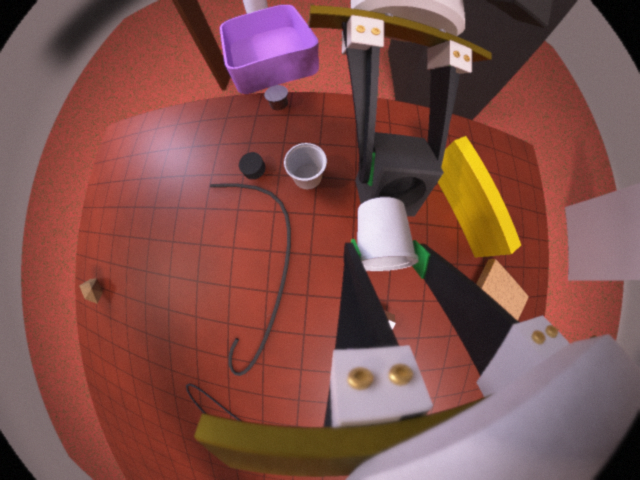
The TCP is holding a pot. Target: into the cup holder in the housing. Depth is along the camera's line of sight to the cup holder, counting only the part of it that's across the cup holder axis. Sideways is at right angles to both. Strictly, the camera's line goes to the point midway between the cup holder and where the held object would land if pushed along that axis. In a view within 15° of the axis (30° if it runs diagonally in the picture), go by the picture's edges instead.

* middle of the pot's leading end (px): [381, 208]
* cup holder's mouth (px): [402, 193]
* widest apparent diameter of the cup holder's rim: 49 px
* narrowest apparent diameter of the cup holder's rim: 29 px
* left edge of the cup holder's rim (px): [379, 200]
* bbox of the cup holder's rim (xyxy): [378, 176, 426, 208]
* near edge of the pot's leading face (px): [376, 198]
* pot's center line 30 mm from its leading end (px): [386, 258]
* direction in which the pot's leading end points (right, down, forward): [0.01, -0.95, 0.32]
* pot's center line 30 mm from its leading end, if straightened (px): [392, 255]
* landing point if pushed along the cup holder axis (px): [378, 196]
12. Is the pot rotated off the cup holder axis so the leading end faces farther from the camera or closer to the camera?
closer
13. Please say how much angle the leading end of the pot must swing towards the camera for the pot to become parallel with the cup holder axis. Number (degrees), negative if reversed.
-7
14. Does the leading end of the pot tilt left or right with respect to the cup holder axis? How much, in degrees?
right, 8°
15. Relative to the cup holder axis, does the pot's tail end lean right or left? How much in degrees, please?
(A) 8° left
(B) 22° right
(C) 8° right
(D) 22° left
A
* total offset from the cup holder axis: 16.0 mm
